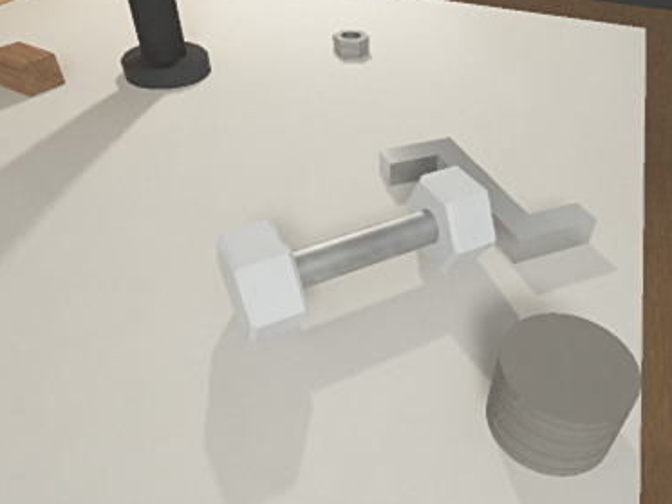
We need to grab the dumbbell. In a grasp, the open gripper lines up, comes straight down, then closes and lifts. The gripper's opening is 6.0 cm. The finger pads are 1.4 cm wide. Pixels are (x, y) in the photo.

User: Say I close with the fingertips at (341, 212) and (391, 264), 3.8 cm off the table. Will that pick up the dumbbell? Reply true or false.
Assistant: false
